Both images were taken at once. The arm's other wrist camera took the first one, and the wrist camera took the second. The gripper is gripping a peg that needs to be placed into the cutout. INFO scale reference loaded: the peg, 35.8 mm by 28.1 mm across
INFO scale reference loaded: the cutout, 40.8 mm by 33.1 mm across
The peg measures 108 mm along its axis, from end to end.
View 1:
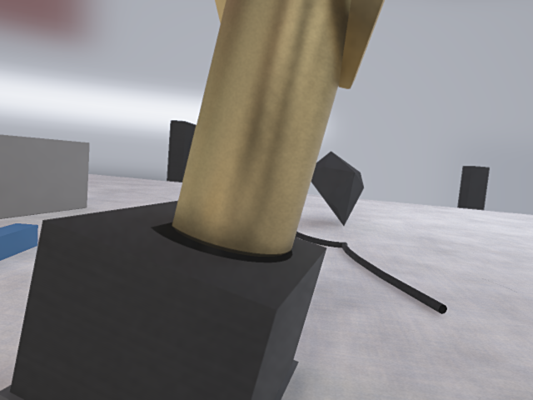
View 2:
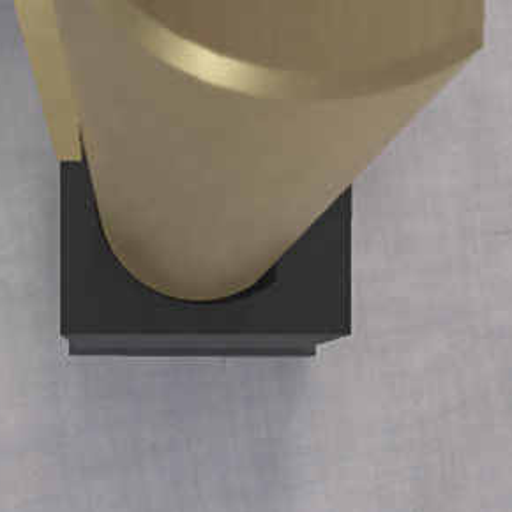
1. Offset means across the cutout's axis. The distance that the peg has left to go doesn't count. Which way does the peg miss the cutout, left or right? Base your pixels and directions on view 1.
right
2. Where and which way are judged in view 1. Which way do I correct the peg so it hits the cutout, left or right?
left
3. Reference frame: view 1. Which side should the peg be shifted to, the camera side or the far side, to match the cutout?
The camera side, 1.2 mm.
